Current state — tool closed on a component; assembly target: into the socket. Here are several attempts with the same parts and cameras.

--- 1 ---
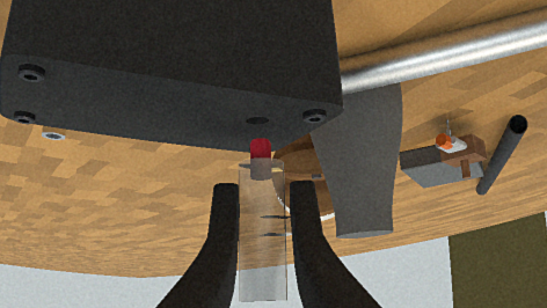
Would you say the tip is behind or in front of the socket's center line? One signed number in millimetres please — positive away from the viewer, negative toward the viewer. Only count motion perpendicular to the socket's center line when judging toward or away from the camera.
5
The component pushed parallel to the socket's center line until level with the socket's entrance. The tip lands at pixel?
(259, 129)

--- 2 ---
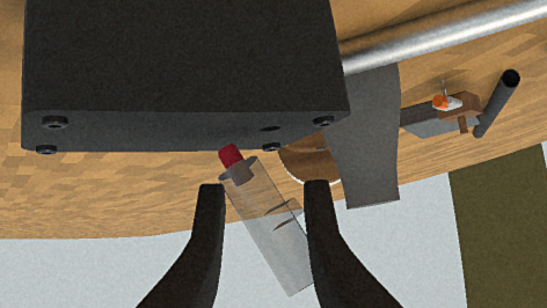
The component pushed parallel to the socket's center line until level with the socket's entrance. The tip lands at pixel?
(224, 133)

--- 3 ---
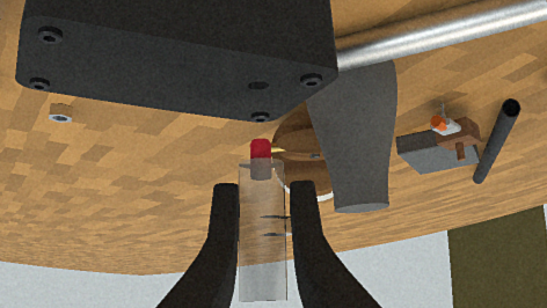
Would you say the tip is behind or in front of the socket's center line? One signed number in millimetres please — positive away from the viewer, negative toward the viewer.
1
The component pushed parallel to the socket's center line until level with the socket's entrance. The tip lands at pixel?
(258, 87)
